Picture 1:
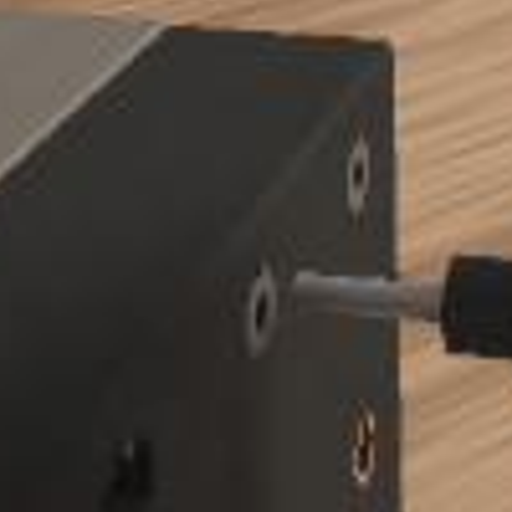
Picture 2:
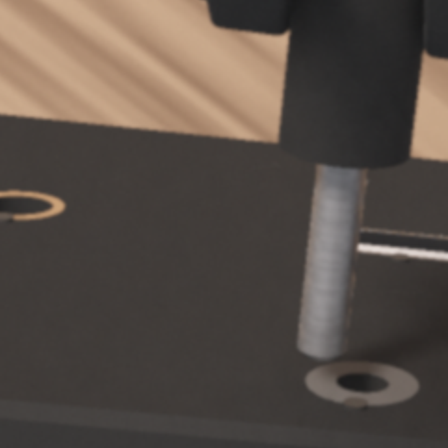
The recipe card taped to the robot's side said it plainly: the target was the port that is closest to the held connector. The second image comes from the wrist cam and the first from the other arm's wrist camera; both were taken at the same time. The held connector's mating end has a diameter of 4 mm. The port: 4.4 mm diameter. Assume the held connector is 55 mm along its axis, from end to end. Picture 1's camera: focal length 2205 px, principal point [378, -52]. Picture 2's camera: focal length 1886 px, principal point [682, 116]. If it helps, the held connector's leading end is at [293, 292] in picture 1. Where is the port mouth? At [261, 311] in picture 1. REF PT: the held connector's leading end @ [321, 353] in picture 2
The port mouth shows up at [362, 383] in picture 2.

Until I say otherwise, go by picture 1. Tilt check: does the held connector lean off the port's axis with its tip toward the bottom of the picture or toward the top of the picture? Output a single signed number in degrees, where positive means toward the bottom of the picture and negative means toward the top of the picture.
1

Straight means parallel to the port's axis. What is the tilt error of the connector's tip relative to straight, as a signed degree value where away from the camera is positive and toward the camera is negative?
+3°

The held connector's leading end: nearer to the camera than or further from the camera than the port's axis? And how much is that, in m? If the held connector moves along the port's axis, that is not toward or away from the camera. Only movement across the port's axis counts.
0.0027 m further

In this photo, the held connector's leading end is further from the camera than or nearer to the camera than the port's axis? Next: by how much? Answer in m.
0.0027 m further

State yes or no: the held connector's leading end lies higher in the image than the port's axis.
yes
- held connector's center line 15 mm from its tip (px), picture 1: [426, 302]
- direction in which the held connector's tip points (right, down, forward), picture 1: [-0.96, -0.03, 0.29]
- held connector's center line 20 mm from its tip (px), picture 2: [347, 124]
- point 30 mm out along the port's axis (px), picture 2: [393, 33]
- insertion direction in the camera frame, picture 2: [-0.12, 0.97, 0.23]
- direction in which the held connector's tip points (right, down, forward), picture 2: [-0.15, 0.95, 0.26]
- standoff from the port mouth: 0.0026 m
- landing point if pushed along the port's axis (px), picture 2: [318, 383]
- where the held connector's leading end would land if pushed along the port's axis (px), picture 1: [270, 290]
